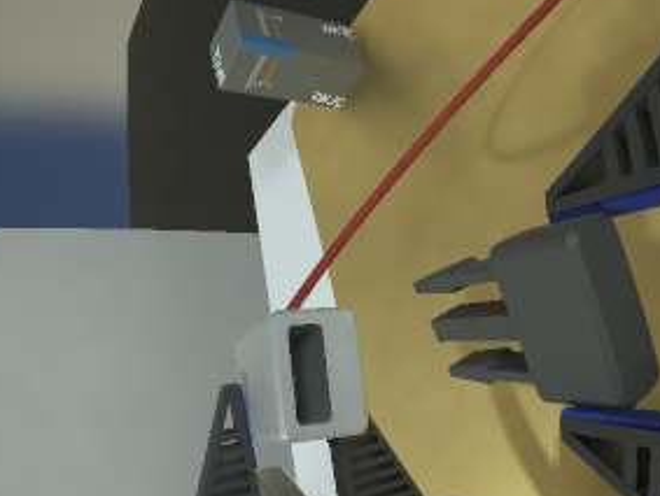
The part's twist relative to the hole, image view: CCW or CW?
CCW
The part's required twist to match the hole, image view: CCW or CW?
CW
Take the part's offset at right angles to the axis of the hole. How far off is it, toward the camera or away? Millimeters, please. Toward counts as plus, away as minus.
-19 mm
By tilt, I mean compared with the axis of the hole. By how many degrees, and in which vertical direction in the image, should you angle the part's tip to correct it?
8° down
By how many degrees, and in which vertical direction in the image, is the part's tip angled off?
8° up
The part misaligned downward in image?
No
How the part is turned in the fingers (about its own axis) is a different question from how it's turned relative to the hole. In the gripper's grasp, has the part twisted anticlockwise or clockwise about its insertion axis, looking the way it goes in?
Anticlockwise
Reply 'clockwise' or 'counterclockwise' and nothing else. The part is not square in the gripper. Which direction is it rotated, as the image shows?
counterclockwise
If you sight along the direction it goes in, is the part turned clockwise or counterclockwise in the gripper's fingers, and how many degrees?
Counterclockwise, 22 degrees
